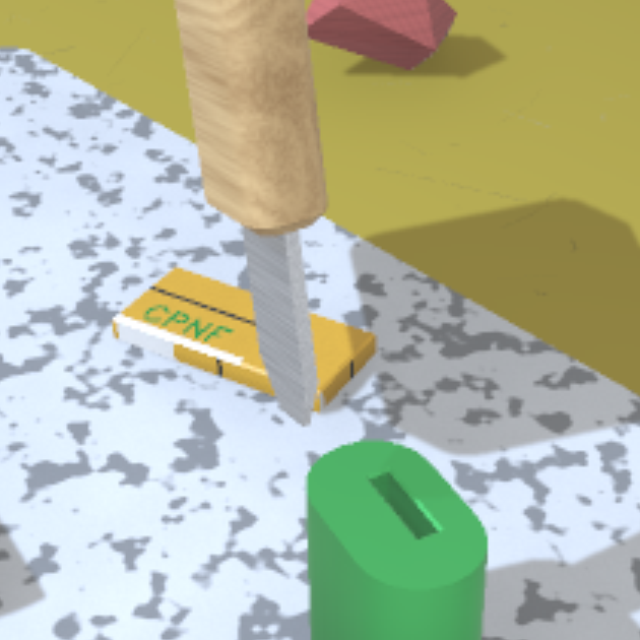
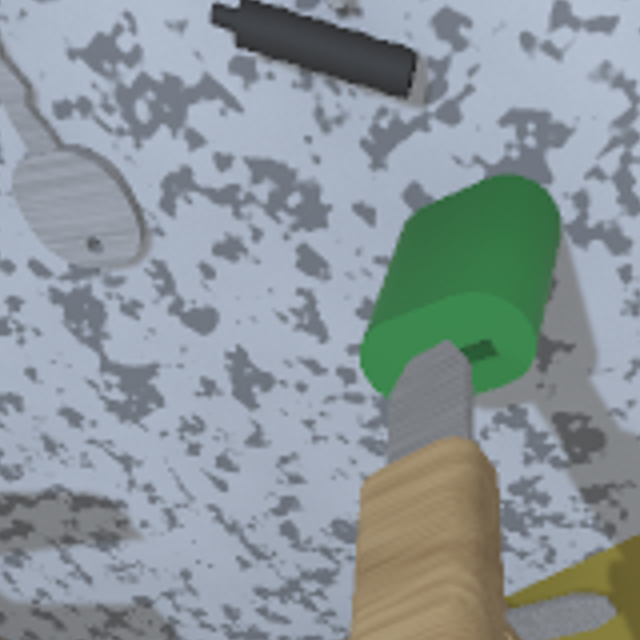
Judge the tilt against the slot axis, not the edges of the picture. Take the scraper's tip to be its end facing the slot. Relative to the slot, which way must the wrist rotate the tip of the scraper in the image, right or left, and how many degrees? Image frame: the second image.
Right, 9.3 degrees
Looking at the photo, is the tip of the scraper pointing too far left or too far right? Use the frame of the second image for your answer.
It's pointing too far left.
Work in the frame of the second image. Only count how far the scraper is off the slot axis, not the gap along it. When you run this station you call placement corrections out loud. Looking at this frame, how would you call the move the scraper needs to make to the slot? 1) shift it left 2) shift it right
2
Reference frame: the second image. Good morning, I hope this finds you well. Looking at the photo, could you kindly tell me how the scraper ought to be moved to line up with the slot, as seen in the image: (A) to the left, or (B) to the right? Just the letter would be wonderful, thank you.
B
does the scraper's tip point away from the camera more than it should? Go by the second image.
yes
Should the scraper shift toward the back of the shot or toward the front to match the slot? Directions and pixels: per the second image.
Toward the back
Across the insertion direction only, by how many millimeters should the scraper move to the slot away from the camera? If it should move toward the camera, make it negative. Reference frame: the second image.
+15 mm
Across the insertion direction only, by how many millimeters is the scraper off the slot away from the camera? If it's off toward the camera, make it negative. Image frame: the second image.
-15 mm
